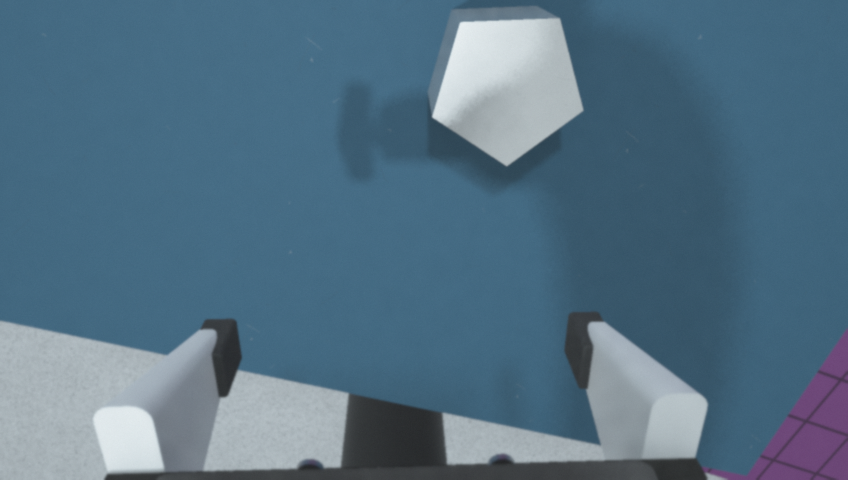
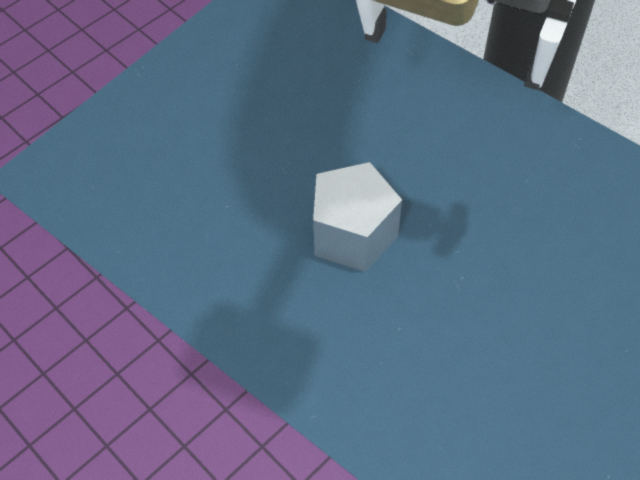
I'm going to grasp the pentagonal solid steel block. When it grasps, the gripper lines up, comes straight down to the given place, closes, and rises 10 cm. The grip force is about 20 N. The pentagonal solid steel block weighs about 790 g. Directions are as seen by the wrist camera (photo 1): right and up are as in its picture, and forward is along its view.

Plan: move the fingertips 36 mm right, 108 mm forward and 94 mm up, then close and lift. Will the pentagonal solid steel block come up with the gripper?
Yes.
